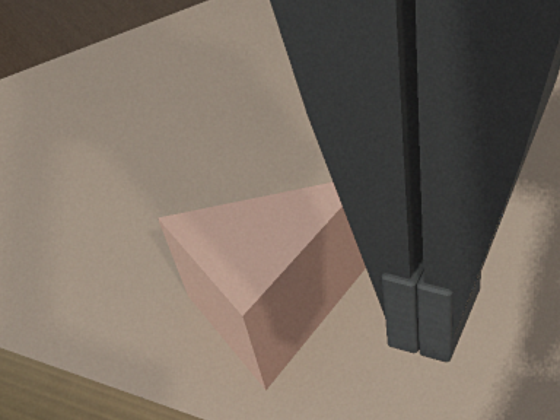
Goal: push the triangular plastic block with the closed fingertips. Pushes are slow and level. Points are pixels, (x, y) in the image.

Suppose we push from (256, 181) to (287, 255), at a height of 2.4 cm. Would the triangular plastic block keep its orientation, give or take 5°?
No.
